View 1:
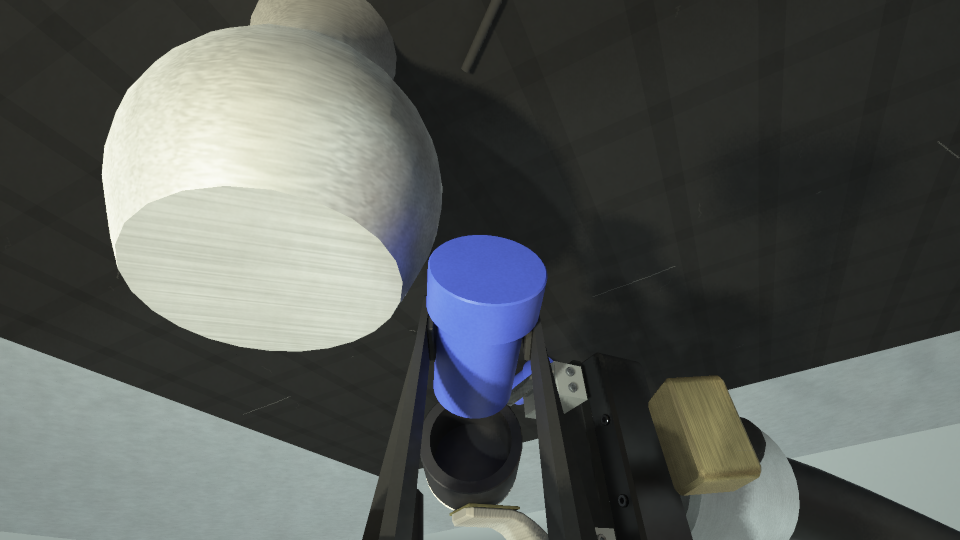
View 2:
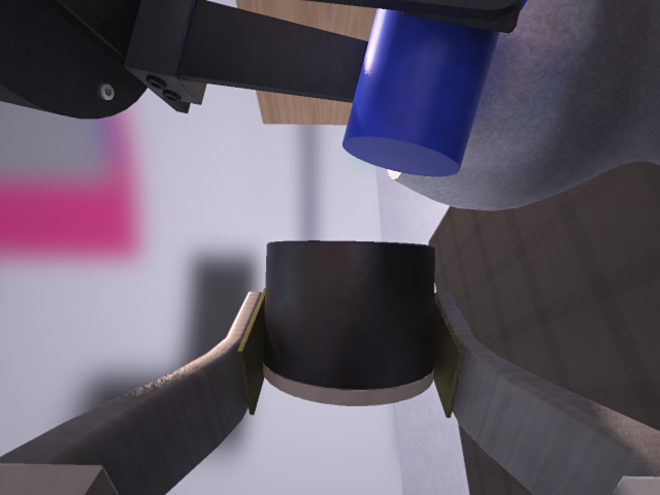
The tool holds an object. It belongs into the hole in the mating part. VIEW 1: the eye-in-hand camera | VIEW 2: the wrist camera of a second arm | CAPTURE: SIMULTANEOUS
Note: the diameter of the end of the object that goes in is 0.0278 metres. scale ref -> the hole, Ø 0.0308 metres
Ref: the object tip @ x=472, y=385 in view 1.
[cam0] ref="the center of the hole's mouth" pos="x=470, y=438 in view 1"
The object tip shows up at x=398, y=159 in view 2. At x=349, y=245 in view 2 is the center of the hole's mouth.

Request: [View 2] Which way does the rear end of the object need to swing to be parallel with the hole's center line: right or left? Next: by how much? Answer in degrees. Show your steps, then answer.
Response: Tip at x=398, y=159
30 mm back along its center line: x=434, y=30
If it were straight, that would be at x=400, y=35
The difference has a component of 32.2 px right
At about 4.38 px/mm, that's 32.2 / 4.38 = 7.4 mm
Its rear end leans asin(7.4 / 30) = 14° that way, so its tip points left
Answer: 14 deg left

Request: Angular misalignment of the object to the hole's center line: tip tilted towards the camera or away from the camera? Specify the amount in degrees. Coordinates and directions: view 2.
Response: 4 deg away

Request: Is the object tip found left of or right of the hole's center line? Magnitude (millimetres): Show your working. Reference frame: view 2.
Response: Tip at x=398, y=159, hole at x=349, y=245
Gap along the axis ≈ 20.7 mm
Pushed straight in, it lands at x=397, y=246
Its miss has a component of 47.6 px right
Scale that way ≈ 4.24 px/mm
Offset = 47.6 / 4.24 = 11.2 mm
Answer: 11.2 mm right
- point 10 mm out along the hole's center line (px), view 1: x=470, y=427
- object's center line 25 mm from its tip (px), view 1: x=479, y=334
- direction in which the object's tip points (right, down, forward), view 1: [-0.10, 0.81, 0.59]
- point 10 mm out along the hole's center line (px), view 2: x=350, y=204
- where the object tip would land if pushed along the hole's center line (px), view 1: x=472, y=409

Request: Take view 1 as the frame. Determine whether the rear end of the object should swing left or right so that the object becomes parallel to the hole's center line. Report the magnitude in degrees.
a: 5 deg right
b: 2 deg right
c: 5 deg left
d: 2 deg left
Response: c

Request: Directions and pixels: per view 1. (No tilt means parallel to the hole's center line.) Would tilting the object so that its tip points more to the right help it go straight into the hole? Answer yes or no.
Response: yes
